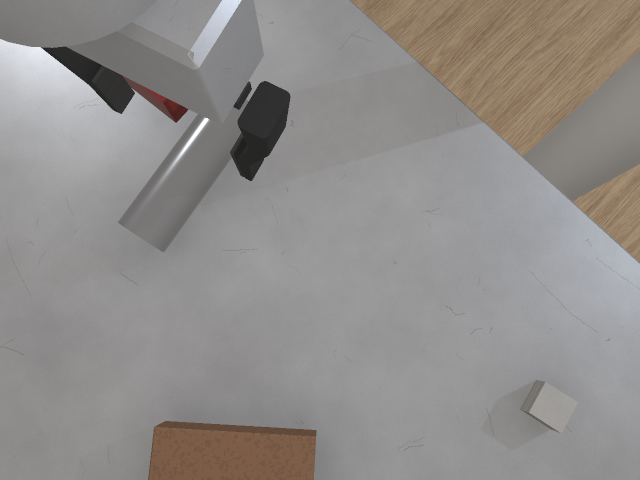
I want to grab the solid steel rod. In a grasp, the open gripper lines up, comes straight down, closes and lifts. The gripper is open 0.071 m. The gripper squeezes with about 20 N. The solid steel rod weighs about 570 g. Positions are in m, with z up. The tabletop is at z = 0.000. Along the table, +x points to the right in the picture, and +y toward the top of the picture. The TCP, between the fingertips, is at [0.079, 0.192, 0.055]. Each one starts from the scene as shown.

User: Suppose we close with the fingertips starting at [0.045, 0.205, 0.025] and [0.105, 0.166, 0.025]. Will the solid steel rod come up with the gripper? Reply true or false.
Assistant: false

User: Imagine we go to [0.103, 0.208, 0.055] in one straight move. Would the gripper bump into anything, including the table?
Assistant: No.

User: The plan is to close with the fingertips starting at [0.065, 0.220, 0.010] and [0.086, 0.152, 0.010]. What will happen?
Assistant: A finger hits the plastic bar on the way in.

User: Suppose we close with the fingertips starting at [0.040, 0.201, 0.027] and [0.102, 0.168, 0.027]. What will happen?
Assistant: It slips out of the fingers as they lift.
